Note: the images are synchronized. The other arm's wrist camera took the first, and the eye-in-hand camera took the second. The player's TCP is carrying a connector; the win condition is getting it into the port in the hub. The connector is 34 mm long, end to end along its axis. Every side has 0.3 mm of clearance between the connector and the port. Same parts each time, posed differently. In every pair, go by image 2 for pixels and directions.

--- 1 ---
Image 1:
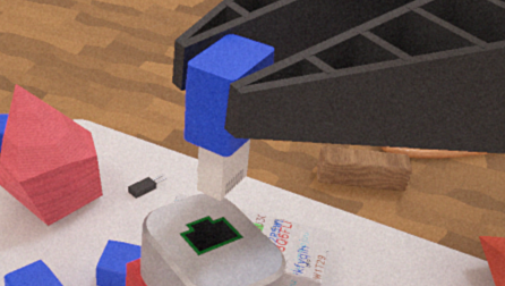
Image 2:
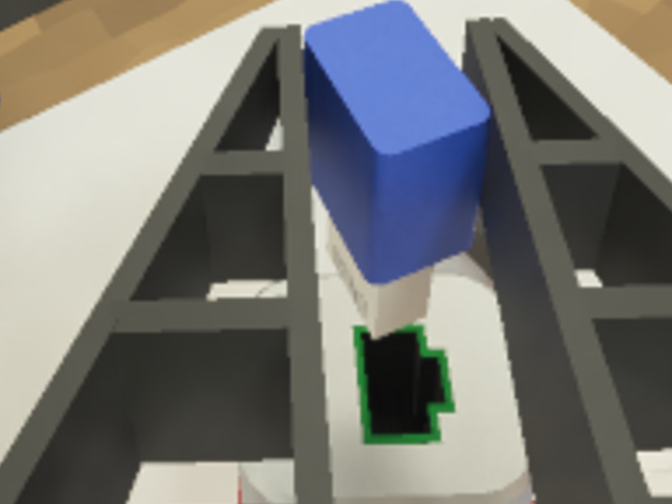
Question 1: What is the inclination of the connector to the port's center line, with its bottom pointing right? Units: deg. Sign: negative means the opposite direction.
-1

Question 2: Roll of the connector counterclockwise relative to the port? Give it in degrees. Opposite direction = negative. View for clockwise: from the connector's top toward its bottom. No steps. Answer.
22

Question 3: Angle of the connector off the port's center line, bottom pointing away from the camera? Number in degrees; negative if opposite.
-2

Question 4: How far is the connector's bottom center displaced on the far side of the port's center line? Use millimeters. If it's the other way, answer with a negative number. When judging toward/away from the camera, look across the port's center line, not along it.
0.6

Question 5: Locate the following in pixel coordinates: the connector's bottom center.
(374, 283)

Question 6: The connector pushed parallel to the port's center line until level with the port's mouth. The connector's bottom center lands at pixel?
(371, 372)

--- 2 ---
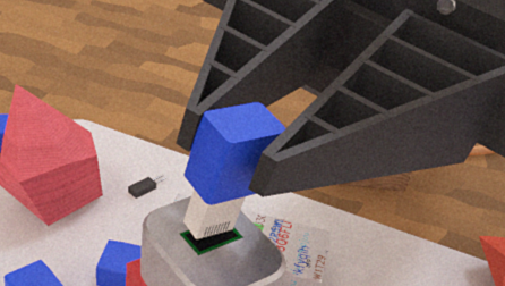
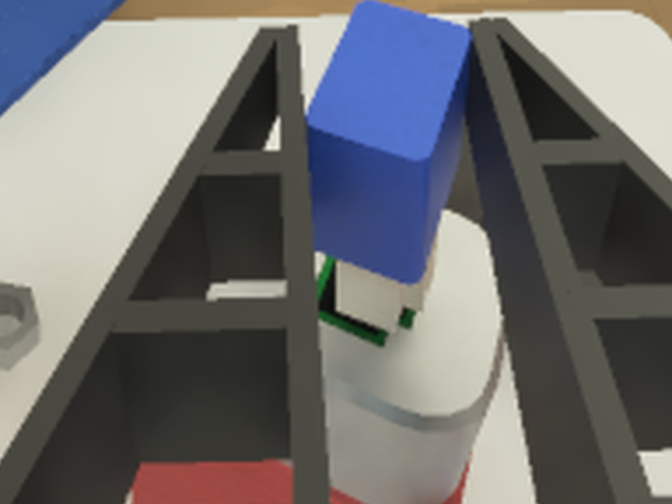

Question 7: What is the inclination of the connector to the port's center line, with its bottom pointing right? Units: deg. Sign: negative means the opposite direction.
7

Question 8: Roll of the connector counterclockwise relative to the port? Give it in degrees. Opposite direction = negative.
-1

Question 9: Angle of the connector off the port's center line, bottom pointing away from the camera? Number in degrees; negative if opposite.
7

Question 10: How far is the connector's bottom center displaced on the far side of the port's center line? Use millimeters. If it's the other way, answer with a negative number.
-0.2

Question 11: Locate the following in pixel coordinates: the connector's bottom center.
(381, 276)

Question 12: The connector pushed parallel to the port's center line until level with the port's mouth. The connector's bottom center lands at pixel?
(378, 285)

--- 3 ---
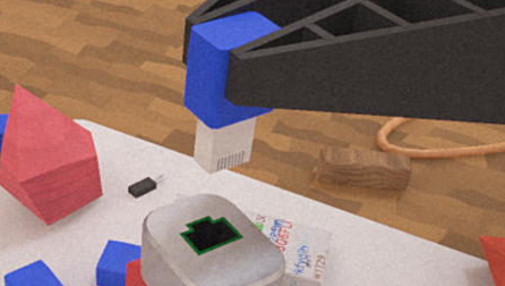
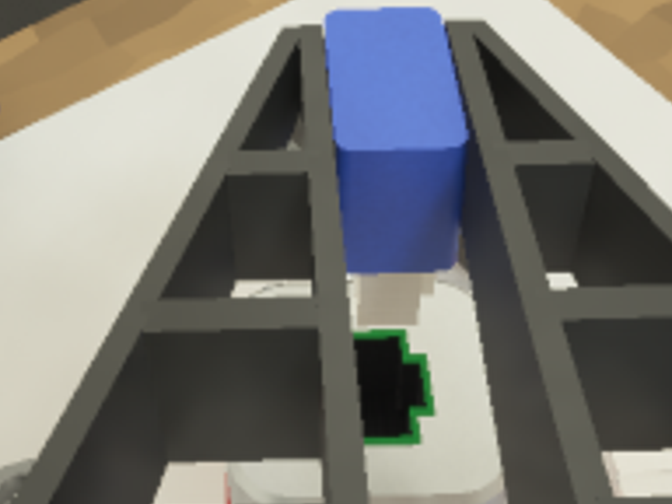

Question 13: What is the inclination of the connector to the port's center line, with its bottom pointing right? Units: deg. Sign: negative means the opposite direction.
0

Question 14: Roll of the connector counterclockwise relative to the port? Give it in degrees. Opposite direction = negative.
0

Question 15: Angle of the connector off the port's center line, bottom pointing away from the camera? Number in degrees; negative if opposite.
0

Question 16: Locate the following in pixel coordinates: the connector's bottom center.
(381, 276)

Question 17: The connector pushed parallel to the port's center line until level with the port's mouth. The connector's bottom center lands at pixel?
(376, 385)
